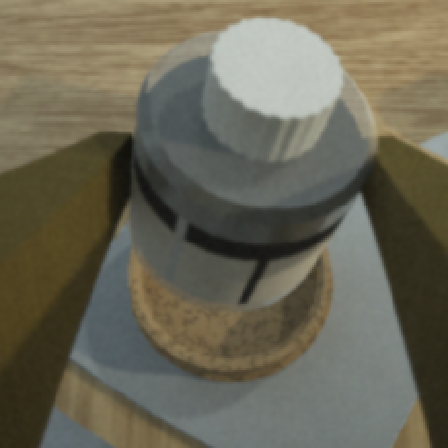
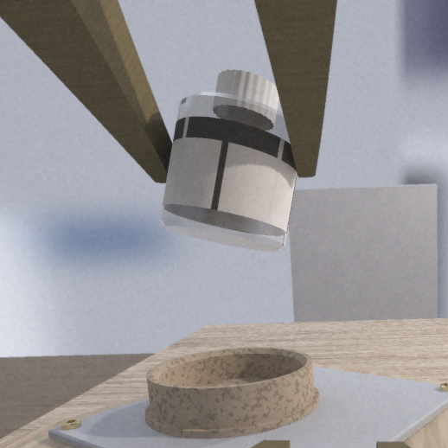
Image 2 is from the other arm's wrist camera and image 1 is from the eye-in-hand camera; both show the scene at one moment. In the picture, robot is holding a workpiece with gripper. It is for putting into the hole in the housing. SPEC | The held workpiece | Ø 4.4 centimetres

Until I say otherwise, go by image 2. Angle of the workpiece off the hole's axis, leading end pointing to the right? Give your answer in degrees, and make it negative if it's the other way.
-14
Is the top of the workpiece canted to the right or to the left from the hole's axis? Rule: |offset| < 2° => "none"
right
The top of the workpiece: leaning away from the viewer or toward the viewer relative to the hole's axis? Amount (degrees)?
away, 6°
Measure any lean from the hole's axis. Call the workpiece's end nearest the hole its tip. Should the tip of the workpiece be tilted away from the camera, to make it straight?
Yes
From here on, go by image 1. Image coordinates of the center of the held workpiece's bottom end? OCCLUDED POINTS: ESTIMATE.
(223, 226)
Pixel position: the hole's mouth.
(228, 271)
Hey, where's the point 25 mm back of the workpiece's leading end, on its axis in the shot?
(243, 168)
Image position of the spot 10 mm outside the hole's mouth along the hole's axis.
(227, 262)
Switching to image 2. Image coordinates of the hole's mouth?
(232, 364)
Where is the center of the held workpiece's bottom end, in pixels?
(223, 239)
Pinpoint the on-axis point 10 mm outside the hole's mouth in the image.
(230, 339)
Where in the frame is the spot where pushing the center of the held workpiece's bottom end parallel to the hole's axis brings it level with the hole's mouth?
(233, 365)
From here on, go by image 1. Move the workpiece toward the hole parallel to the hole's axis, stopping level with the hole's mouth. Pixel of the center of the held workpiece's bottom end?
(231, 275)
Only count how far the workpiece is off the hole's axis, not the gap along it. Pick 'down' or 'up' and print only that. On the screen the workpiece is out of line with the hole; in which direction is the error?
down
